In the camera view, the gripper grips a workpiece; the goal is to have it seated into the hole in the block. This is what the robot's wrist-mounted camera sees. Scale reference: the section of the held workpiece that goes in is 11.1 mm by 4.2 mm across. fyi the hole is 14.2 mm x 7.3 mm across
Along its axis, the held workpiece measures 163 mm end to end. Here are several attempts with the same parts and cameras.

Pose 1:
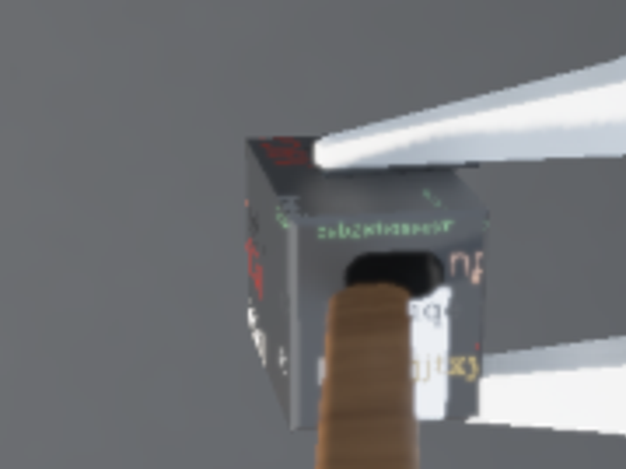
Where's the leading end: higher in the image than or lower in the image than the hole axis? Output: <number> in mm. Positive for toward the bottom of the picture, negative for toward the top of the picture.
1.5
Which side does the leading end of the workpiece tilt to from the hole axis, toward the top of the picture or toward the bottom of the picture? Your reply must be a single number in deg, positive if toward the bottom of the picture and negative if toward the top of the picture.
0
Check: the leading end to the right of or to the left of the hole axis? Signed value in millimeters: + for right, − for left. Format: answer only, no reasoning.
-3.9
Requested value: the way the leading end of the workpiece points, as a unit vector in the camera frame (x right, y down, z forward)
[0.00, -0.43, 0.90]

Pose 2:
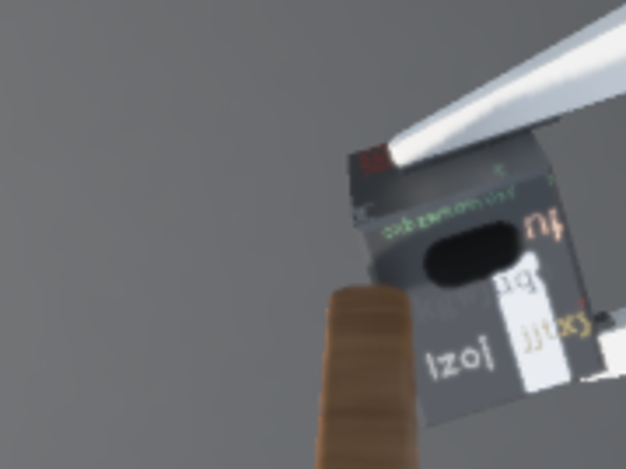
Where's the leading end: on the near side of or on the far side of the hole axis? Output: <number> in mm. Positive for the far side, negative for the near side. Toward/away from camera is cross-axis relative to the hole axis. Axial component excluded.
1.7
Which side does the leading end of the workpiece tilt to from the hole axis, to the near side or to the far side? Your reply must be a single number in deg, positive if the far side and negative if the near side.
-2
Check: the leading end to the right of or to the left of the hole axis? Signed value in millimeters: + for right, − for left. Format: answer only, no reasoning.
-14.9
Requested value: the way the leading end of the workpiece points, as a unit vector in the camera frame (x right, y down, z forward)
[0.00, -0.43, 0.90]

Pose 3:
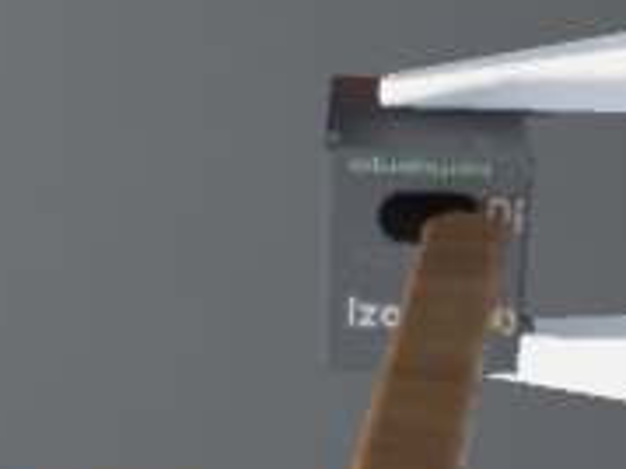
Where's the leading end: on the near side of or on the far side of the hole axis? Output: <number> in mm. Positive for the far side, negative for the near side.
1.1
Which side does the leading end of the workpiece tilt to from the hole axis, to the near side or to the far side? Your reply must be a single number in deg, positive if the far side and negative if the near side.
-6
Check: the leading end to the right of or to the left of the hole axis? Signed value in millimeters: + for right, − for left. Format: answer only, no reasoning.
5.1
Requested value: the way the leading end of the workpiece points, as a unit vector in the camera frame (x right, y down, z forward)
[0.15, -0.53, 0.84]

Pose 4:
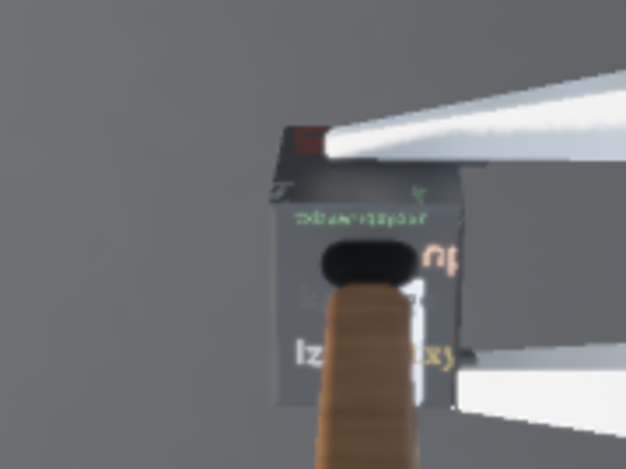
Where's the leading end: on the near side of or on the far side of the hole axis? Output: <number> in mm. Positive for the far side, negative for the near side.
0.0
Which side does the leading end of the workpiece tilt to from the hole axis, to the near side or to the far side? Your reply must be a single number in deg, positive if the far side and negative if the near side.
0
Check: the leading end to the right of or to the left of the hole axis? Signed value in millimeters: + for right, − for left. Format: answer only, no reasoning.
0.0
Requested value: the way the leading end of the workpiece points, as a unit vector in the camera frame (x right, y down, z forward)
[0.00, -0.43, 0.90]

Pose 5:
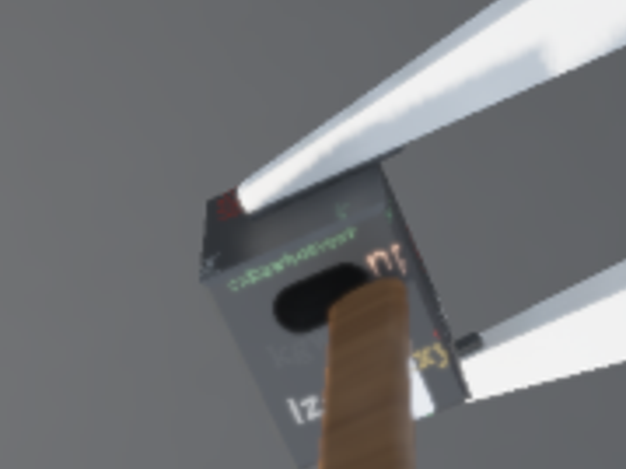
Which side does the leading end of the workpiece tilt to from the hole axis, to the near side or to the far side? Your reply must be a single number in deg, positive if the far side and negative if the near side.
-1
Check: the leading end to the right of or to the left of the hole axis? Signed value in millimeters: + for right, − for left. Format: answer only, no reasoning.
6.3
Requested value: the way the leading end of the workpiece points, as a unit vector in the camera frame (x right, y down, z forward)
[0.00, -0.43, 0.90]

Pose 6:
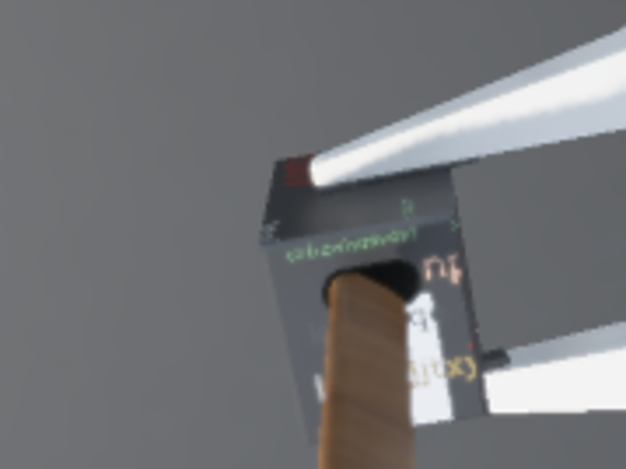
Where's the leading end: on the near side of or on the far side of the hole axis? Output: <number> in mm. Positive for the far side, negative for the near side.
-1.6
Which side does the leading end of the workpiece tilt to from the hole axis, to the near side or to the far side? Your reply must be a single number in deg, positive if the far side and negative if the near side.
0
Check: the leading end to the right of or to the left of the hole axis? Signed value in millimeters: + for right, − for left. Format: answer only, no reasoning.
-0.3
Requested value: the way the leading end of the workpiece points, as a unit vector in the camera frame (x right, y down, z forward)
[0.00, -0.43, 0.90]

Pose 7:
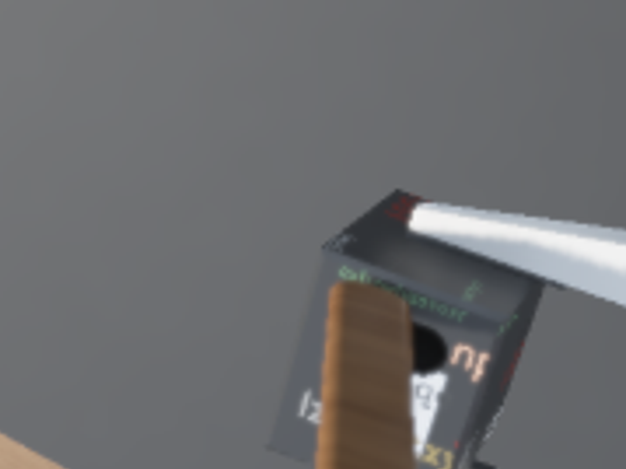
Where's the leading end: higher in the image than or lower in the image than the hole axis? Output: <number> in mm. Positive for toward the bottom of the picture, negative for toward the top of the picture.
-6.9
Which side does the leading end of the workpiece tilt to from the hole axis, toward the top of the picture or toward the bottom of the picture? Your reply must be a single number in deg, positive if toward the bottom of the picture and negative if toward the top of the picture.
-5
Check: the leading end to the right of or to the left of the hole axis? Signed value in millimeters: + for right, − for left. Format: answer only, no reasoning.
-3.8
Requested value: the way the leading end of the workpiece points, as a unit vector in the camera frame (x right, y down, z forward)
[0.00, -0.43, 0.90]

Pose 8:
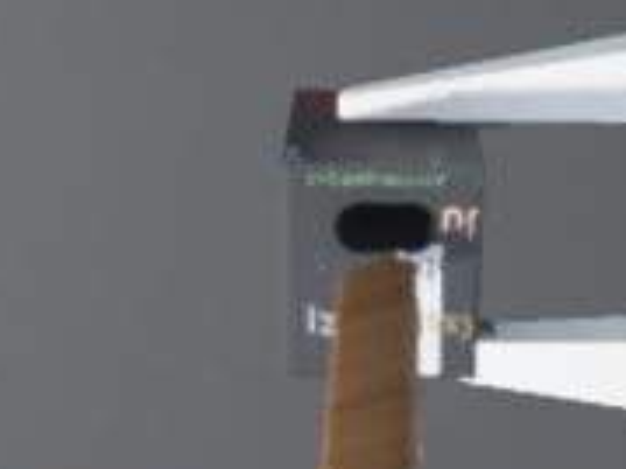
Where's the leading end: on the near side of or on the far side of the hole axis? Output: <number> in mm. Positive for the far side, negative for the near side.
4.1
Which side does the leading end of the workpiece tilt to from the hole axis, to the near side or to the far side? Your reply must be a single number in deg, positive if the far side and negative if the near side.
-2
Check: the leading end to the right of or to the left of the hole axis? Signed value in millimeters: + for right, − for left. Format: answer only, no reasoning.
-1.1
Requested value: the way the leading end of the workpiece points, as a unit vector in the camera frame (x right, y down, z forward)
[0.02, -0.46, 0.89]
